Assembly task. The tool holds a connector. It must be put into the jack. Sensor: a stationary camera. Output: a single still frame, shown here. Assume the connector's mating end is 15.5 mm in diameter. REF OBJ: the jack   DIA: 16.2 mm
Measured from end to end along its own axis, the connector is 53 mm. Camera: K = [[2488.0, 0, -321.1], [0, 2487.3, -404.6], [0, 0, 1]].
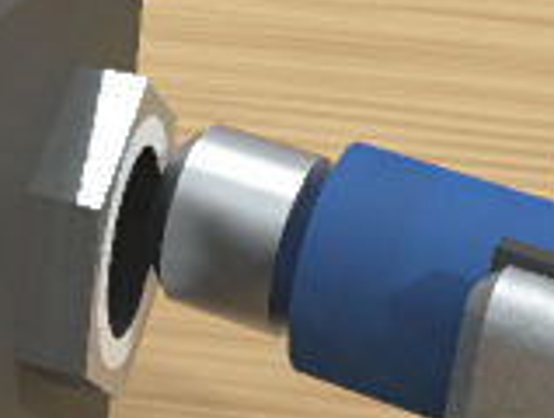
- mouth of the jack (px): (133, 241)
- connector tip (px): (171, 203)
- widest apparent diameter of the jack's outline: 198 px
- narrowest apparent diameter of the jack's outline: 43 px
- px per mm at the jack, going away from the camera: 2.6
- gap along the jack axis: 2 mm
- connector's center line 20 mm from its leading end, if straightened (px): (410, 254)
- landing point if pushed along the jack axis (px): (154, 199)
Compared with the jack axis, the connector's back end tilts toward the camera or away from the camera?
toward
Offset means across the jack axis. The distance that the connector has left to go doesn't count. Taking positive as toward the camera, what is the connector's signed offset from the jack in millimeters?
-5 mm
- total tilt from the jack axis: 8.1°
